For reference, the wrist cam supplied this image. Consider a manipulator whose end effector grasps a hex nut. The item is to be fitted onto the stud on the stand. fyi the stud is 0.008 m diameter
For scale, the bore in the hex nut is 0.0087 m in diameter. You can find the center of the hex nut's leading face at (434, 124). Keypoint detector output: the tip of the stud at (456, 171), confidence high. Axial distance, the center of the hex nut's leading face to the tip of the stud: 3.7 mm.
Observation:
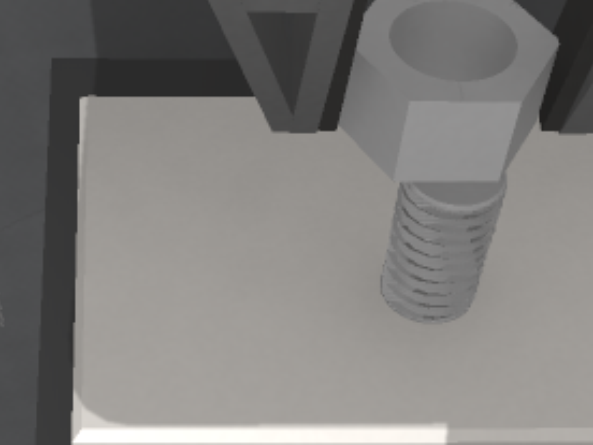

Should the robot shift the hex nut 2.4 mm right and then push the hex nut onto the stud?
Yes. It's already straight, so go ahead.
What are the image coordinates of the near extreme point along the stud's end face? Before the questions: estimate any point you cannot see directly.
(448, 206)
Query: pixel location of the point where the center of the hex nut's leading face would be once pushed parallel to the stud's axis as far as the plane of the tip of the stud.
(424, 165)
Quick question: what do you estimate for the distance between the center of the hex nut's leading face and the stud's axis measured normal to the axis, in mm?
2.4 mm
